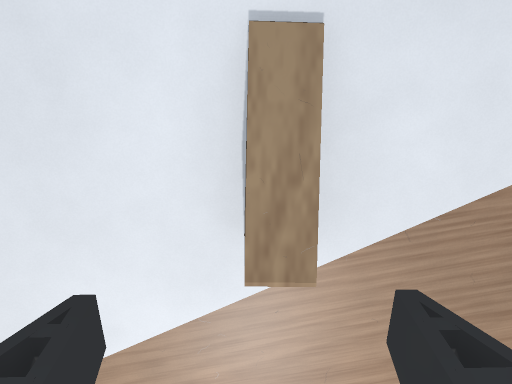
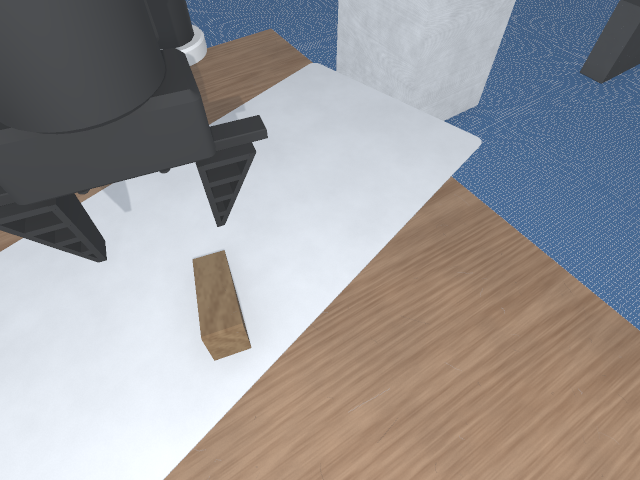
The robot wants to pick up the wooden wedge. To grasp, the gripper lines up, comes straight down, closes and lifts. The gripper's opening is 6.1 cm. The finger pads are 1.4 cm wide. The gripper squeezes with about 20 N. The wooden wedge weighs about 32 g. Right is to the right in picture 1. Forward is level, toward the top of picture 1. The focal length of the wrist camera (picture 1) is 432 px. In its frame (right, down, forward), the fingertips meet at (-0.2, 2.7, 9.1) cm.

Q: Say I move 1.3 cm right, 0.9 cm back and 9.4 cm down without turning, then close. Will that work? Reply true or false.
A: true

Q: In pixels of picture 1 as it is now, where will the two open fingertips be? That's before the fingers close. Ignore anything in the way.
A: (202, 177) and (348, 175)

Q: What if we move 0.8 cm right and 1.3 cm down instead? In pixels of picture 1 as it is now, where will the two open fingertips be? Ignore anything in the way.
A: (152, 281) and (407, 277)

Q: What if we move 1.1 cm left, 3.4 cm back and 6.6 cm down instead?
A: (138, 266) and (298, 264)
